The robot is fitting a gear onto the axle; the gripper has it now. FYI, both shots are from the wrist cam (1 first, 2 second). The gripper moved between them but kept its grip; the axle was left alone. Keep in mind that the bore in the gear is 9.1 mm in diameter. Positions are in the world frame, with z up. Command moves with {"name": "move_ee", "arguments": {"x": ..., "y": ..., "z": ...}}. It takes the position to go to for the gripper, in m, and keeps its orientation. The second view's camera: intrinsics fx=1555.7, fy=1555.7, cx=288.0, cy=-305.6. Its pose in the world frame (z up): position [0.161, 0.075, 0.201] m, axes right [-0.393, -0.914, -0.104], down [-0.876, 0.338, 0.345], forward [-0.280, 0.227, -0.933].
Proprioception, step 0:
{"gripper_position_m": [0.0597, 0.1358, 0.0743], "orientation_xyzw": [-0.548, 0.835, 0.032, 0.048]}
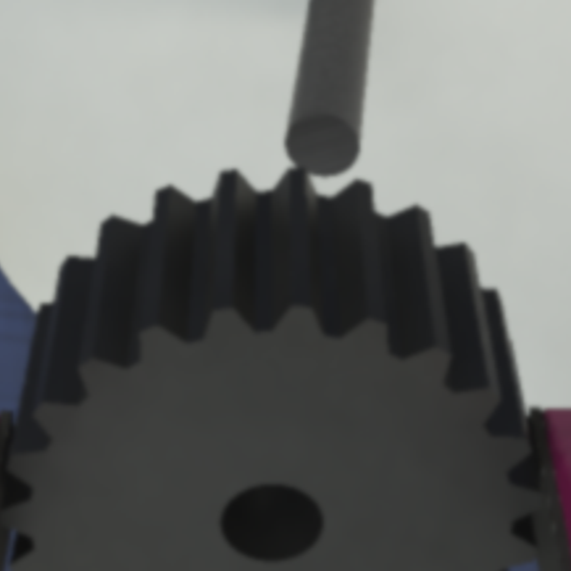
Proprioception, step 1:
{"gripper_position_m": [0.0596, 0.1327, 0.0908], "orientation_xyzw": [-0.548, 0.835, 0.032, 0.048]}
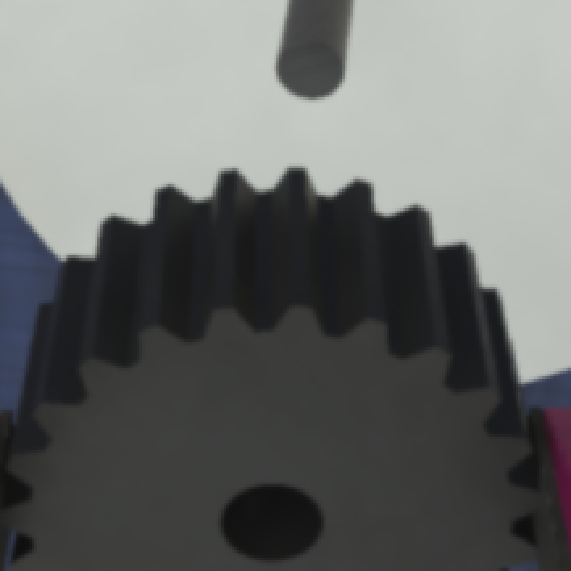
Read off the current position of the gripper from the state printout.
[0.0596, 0.1327, 0.0908]
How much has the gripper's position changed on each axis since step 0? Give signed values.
[-0.0001, -0.0031, 0.0165]
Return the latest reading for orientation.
[-0.548, 0.835, 0.032, 0.048]
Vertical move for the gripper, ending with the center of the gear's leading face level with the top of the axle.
{"name": "move_ee", "arguments": {"x": 0.0596, "y": 0.1327, "z": 0.0456}}
